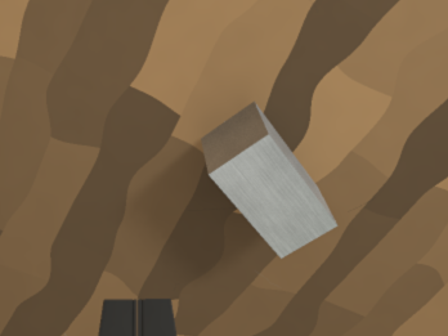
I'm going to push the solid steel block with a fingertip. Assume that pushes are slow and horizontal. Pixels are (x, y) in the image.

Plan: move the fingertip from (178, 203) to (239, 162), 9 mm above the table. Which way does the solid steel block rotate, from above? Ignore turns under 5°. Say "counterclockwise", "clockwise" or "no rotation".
clockwise
